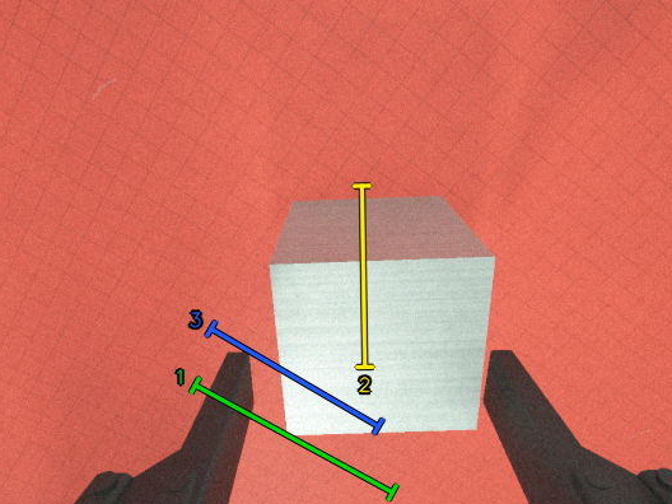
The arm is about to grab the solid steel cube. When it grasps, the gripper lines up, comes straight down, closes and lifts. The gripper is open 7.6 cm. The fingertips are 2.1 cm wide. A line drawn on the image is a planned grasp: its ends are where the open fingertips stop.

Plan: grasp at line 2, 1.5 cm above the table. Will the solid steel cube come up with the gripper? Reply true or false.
true
